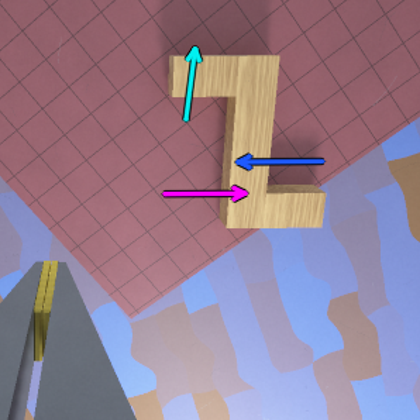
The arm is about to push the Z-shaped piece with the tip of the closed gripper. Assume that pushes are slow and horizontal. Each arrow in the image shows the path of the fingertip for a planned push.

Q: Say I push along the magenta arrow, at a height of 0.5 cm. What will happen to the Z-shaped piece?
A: It slides, and turns counterclockwise by about 15° (seen from above).
